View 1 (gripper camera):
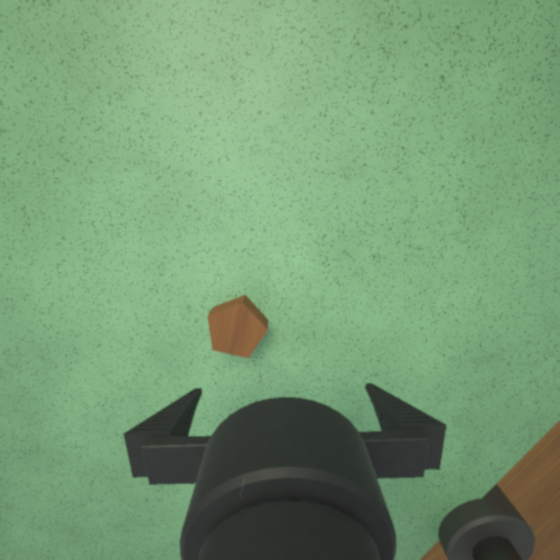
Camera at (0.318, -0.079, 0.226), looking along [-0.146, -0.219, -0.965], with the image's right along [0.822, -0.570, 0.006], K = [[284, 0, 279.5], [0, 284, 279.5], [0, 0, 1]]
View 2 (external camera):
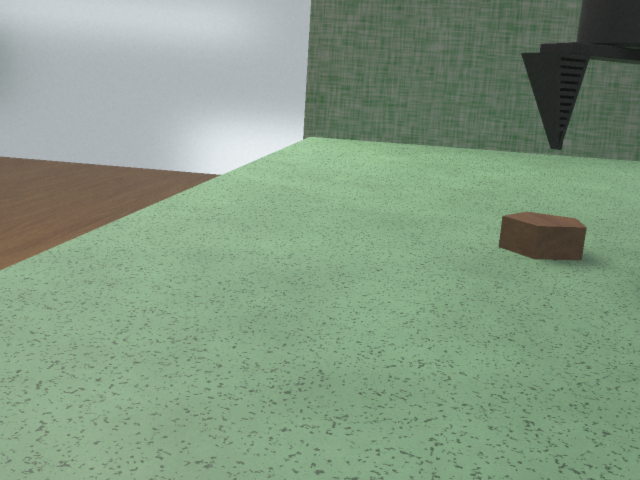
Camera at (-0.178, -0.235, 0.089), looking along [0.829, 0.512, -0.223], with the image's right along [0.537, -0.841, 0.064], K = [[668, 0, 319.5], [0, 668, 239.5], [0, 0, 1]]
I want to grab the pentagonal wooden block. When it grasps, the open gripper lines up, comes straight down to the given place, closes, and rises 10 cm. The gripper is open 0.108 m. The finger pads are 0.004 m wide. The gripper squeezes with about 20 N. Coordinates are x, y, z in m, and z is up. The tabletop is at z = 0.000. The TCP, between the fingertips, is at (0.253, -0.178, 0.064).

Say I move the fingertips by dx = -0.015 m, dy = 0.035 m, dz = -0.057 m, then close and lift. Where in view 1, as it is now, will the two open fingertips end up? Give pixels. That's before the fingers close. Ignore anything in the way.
(180, 326) and (308, 322)

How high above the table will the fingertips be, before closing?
0.007 m

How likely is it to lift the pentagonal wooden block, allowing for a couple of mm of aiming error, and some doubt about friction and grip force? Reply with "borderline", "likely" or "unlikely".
likely

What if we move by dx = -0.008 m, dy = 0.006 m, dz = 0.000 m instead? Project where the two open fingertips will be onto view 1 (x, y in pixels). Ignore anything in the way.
(187, 390) and (350, 385)

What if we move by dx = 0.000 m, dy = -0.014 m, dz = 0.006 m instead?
(213, 411) and (379, 406)

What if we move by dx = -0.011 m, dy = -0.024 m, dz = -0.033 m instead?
(221, 391) and (356, 388)

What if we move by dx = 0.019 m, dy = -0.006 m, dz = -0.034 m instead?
(238, 355) and (377, 351)
